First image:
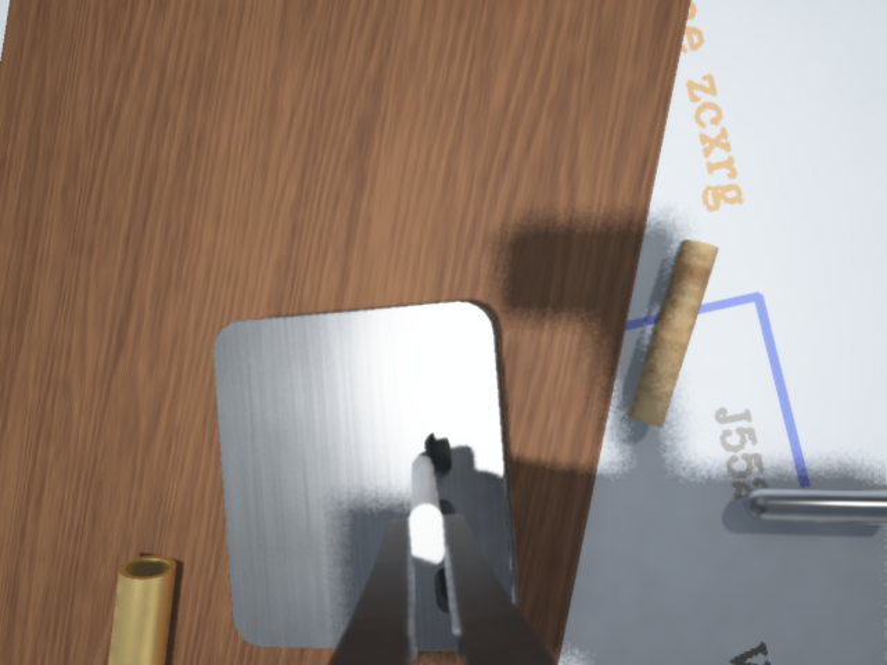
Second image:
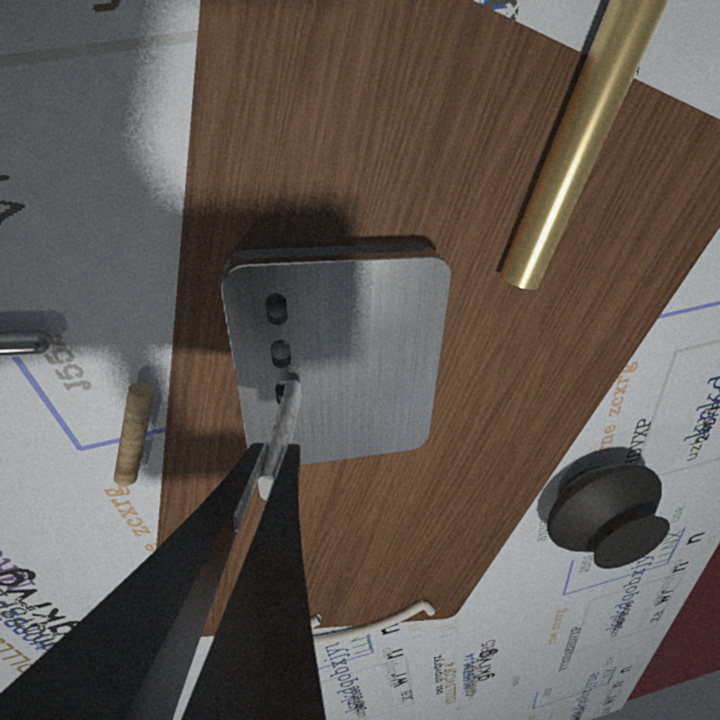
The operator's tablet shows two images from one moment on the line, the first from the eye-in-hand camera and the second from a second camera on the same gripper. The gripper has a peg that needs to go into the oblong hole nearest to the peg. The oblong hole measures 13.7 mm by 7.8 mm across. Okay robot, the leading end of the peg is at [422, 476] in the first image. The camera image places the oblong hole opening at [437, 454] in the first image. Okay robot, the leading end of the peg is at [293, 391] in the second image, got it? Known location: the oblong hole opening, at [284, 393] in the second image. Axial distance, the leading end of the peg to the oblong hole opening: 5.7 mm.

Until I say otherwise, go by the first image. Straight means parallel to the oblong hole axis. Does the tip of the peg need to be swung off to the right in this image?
Yes.
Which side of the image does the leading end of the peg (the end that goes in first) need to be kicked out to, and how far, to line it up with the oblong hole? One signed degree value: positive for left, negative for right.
-13°
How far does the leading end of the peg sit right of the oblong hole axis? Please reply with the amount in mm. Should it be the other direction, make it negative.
-3.3
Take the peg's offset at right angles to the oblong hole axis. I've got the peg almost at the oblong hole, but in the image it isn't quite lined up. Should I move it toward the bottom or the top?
top
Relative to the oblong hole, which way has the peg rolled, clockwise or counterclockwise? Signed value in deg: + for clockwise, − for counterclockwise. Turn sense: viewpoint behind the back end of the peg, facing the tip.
0
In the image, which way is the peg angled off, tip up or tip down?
Tip down
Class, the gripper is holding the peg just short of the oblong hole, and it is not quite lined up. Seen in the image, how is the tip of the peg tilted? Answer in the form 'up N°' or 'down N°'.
down 2°
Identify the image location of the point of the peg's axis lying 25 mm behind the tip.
[424, 500]
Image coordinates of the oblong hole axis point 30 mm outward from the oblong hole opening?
[415, 482]
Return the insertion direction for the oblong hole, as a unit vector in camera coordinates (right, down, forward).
[0.17, -0.01, 0.99]
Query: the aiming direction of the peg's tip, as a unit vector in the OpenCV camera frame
[-0.05, 0.03, 1.00]
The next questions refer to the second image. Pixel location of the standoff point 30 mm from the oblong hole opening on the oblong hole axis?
[288, 441]
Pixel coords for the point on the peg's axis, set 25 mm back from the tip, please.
[283, 433]
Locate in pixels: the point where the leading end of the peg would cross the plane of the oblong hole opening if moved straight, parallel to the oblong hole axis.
[292, 383]
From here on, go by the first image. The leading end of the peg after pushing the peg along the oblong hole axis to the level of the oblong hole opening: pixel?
[426, 471]
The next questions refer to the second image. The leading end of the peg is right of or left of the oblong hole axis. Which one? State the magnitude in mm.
3.8 mm right
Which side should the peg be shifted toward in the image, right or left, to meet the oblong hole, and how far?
Left, 3.8 mm
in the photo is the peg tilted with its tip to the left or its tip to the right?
right
